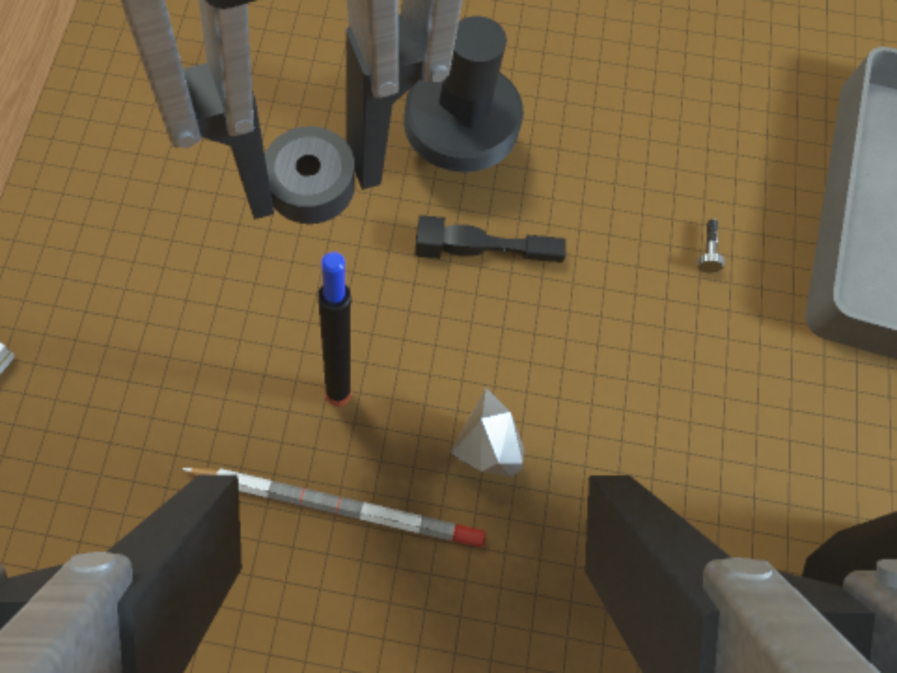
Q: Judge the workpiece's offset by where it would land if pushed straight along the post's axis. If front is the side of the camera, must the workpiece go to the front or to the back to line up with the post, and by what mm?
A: To the front, 26.4 mm.

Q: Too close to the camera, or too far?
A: Too far.

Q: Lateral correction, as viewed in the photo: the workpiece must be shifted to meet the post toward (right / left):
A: Right

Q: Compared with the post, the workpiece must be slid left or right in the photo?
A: Right

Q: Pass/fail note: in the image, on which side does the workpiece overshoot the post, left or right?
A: Left
